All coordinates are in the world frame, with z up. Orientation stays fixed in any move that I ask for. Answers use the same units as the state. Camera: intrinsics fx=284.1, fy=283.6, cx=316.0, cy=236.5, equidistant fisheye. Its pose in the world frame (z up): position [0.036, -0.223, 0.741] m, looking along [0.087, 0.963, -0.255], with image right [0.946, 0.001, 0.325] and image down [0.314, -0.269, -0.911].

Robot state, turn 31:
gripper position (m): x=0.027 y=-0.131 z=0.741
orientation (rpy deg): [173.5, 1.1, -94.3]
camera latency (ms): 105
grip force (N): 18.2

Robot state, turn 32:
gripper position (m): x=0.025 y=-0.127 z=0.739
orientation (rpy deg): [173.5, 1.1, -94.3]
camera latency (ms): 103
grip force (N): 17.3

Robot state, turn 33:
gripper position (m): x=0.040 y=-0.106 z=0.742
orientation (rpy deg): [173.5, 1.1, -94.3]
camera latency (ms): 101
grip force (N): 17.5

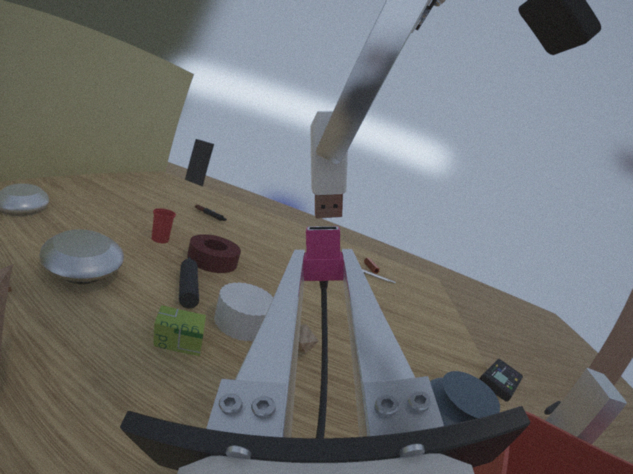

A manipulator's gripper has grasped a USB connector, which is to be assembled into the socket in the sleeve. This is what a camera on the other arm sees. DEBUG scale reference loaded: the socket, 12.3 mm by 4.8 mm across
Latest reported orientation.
[173.5, 1.1, -94.3]
